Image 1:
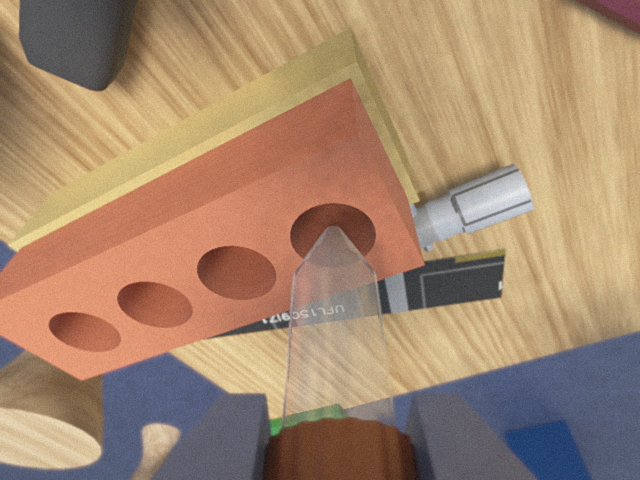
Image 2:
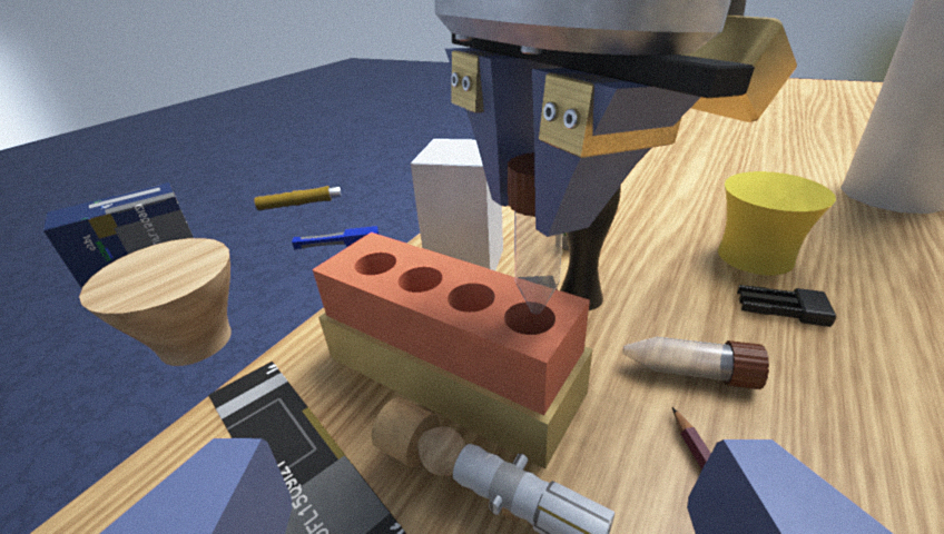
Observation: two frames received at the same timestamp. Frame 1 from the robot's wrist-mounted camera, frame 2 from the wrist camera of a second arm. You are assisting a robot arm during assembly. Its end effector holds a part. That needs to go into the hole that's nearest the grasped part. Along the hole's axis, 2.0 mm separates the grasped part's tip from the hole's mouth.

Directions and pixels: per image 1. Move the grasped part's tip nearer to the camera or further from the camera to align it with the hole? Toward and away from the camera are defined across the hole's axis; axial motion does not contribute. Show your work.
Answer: Image 1: tip at (333, 232), hole at (332, 237)
Image 2: tip at (536, 310), hole at (529, 317)
Let g be the gap along the axis, d the offset away from image 1's camera, and s the offset to the right in image 1
s ≈ 0.1 mm
In image 1 it looks -1.0 mm out along the axis: 0.67 g + 0.75 d = -1.0
In image 2 it looks 2.8 mm out along the axis: 0.76 g - 0.4 d - 0.51 s = 2.8
Solving: g = 2.1 mm, d = -3.2 mm
So: further
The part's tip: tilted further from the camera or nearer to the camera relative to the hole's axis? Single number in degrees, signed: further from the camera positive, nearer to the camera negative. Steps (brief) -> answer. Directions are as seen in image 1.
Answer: If it were straight, the part would be seen about 41° from end-on
It's seen about 41° from end-on
Its rear end leans 41 - 41 = 0°
So: 0
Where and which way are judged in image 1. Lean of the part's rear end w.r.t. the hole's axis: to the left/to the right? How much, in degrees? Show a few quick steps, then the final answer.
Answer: Tip at (333, 232)
30 mm back along its center line: (336, 344)
If it were straight, that would be at (336, 344)
The difference has a component of 0.0 px to the left
At about 5.67 px/mm, that's 0.0 / 5.67 = 0.0 mm
Its rear end leans asin(0.0 / 30) = 0° that way
So: 0°
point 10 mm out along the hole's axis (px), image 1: (333, 267)
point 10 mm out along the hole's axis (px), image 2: (529, 297)
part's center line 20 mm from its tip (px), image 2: (537, 269)
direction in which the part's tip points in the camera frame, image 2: [0.06, 0.83, 0.55]
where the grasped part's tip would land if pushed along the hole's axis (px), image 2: (536, 314)
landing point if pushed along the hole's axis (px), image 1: (332, 227)
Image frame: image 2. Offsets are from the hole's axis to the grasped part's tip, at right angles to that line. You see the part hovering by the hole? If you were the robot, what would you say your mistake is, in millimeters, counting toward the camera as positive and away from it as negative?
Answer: -2.0 mm
